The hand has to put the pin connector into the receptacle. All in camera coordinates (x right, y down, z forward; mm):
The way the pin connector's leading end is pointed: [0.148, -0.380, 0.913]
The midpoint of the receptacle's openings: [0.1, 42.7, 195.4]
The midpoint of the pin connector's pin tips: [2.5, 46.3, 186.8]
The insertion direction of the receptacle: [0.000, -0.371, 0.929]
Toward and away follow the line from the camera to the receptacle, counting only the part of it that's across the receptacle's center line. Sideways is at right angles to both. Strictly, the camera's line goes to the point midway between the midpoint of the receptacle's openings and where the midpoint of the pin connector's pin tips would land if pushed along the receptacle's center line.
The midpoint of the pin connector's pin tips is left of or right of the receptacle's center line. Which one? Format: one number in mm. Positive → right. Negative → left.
2
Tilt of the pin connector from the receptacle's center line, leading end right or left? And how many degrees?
right, 9°
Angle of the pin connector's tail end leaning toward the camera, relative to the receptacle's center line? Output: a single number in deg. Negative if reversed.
-1
